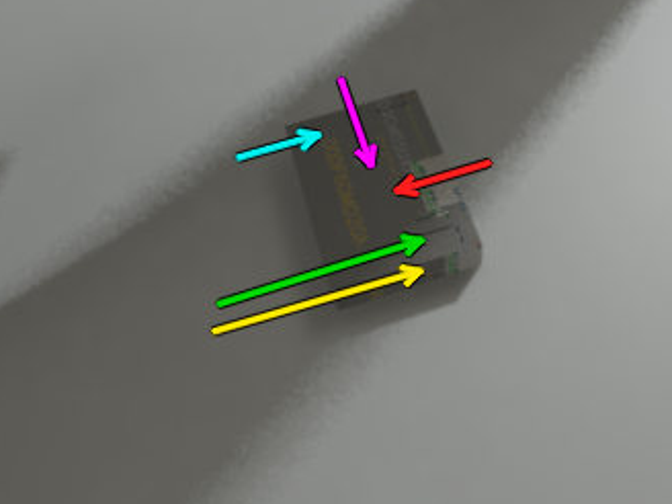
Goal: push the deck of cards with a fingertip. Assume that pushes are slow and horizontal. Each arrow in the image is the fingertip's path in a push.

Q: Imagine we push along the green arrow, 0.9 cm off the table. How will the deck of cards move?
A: It slides, and turns counterclockwise by about 40° (seen from above).
